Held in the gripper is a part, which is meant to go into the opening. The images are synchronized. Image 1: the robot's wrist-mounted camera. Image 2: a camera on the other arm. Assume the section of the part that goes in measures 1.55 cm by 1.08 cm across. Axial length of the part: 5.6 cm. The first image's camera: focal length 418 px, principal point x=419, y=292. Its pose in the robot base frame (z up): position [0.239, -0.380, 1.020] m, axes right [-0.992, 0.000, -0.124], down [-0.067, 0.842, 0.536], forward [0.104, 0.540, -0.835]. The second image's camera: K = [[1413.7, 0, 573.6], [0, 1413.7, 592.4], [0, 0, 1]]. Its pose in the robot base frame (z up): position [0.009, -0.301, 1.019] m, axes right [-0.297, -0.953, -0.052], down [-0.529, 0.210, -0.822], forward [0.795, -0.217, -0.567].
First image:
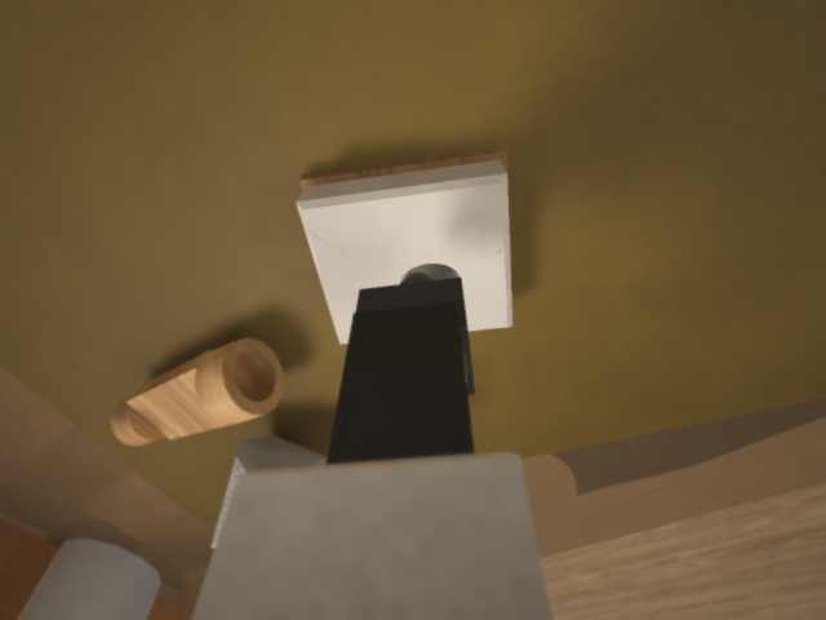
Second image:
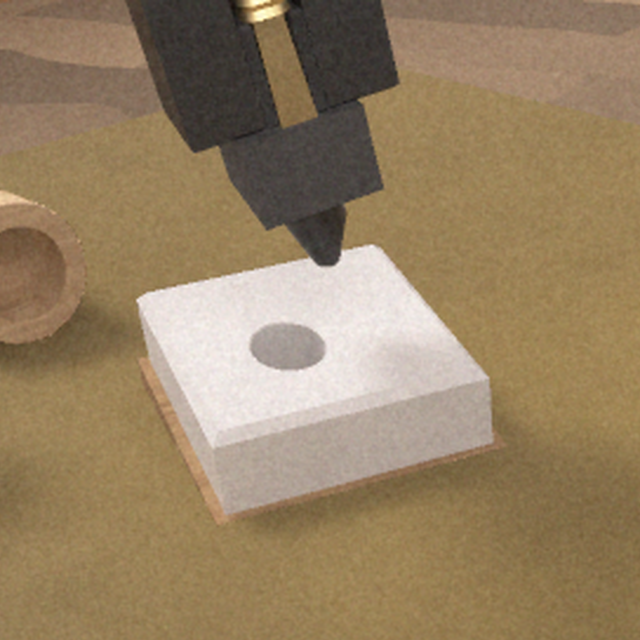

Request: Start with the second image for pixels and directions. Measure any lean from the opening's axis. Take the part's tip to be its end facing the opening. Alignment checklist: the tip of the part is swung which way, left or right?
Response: right
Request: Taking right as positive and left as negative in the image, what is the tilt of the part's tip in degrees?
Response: 8°
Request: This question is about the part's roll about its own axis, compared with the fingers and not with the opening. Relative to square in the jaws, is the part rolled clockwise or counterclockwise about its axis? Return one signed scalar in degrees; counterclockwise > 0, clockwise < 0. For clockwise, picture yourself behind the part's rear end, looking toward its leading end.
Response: 0
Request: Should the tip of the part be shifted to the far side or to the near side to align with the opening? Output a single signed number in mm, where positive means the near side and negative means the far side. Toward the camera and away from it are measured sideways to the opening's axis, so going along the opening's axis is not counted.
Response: +4.4
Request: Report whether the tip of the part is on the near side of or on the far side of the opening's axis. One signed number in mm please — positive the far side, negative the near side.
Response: +4.4
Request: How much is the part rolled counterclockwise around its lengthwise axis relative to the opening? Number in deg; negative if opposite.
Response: 0
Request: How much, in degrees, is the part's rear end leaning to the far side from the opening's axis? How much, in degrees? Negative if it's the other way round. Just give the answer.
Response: -2
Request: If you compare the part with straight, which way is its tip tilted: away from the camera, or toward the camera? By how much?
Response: Away from the camera, 2 degrees
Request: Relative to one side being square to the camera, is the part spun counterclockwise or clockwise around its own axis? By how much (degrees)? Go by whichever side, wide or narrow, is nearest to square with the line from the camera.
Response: counterclockwise, 11°
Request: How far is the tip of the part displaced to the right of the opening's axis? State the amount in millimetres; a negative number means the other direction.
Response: +8.9
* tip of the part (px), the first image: x=417, y=279
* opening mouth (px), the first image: x=430, y=283
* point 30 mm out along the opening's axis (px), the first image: x=430, y=349
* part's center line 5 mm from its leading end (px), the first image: x=417, y=292
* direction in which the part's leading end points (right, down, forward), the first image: [0.00, -0.64, 0.77]
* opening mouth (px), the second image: x=288, y=345
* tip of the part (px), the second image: x=326, y=258
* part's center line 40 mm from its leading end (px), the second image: x=262, y=34
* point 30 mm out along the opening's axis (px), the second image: x=263, y=185
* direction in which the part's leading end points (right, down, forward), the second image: [0.13, 0.72, 0.68]
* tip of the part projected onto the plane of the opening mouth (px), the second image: x=335, y=328
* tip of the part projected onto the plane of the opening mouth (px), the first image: x=418, y=255
